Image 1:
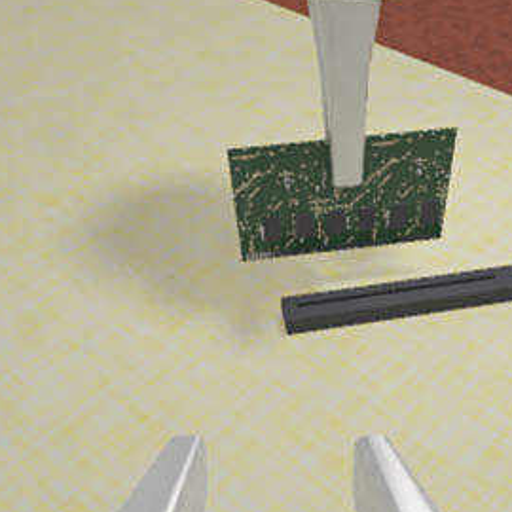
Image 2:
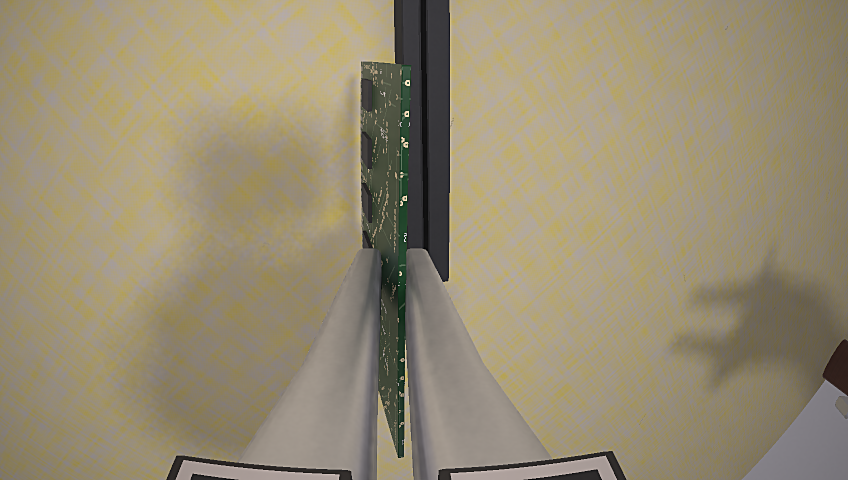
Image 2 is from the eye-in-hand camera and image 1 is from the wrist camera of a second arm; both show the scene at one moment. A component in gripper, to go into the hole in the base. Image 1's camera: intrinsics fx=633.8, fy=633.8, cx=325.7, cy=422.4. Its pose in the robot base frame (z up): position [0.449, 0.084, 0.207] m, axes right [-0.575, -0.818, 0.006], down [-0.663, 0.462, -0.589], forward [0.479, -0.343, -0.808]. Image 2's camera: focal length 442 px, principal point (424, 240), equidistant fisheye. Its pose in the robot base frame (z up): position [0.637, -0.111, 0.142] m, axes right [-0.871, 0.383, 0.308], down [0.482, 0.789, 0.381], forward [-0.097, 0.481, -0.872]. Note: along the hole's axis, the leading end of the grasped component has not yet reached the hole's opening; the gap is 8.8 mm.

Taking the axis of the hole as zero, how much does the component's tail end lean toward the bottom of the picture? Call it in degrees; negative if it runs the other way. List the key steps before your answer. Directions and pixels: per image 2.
Leading end at (364, 217)
50 mm back along its center line: (399, 304)
If it were straight, that would be at (410, 301)
The difference has a component of 2.0 px toward the bottom of the picture
At about 4.19 px/mm, that's 2.0 / 4.19 = 0.5 mm
Its tail end leans asin(0.5 / 50) = 1° that way, so its leading end points toward the top of the picture
=> 1
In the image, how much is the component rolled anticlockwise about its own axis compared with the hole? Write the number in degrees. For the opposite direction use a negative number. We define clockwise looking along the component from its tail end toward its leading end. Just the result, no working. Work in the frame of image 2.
-3
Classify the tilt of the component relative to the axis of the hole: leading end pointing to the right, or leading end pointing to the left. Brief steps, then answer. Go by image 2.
Leading end at (364, 217)
50 mm back along its center line: (399, 304)
If it were straight, that would be at (410, 301)
The difference has a component of 11.6 px to the left
At about 4.81 px/mm, that's 11.6 / 4.81 = 2.4 mm
Its tail end leans asin(2.4 / 50) = 3° that way, so its leading end points to the right
=> Right
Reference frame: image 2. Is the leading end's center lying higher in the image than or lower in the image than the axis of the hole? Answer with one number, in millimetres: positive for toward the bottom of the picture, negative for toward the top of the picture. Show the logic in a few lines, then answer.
Leading end at (364, 217), hole at (424, 138)
Gap along the axis ≈ 8.8 mm
Pushed straight in, it lands at (359, 208)
Its miss has a component of 64.5 px toward the bottom of the picture
Scale that way ≈ 3.03 px/mm
Offset = 64.5 / 3.03 = 21.3 mm
=> 21.3
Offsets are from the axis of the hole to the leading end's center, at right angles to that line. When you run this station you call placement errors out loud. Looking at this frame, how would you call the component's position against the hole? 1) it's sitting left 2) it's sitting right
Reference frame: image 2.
1
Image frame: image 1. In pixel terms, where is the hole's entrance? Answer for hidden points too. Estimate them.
(398, 290)
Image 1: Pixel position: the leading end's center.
(342, 249)
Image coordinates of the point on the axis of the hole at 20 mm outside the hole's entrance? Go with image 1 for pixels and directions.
(402, 254)
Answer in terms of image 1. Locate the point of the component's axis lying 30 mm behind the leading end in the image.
(343, 190)
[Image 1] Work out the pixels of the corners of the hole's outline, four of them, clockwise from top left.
(301, 302), (490, 275), (492, 278), (302, 305)
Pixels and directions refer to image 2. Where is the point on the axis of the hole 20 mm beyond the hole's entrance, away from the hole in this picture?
(447, 151)
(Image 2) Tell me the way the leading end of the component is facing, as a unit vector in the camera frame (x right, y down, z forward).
[-0.26, -0.40, 0.88]
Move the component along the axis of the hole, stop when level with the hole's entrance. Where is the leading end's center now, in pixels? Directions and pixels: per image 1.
(342, 264)
